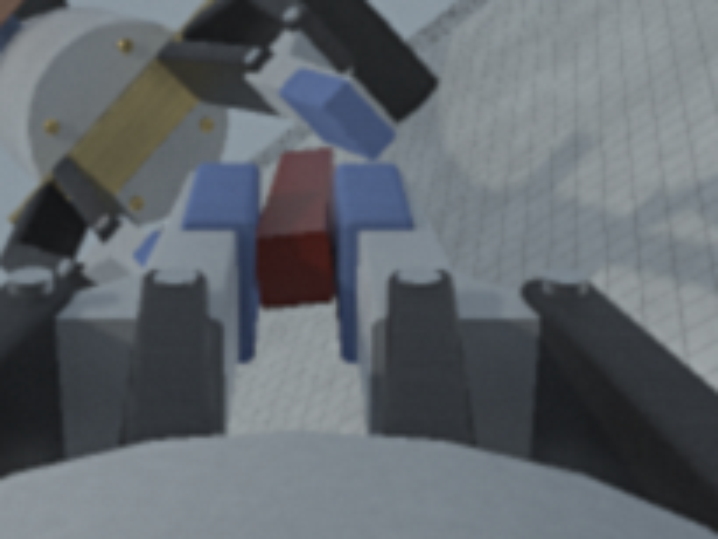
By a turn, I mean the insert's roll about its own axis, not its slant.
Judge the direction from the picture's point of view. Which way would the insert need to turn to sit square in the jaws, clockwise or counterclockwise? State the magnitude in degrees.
7° clockwise
